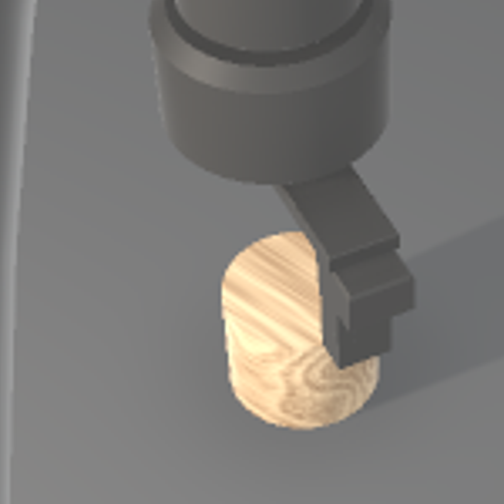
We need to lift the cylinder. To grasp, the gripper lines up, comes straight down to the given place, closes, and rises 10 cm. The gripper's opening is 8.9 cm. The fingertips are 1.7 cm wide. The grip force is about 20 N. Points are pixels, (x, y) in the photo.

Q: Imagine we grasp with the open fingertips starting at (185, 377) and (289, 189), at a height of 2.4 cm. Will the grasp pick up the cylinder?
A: No
